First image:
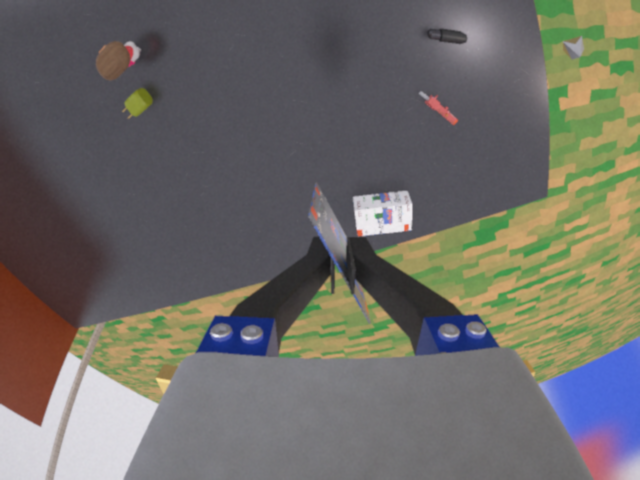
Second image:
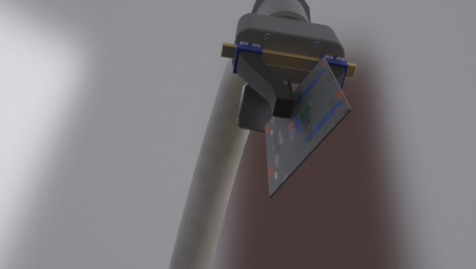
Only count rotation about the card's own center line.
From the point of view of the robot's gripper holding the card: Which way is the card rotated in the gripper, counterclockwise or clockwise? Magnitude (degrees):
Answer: counterclockwise, 28 degrees
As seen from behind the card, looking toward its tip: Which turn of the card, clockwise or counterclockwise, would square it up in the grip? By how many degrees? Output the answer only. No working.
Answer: clockwise, 28 degrees
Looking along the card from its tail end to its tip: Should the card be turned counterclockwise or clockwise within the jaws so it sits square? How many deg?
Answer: clockwise, 28 degrees
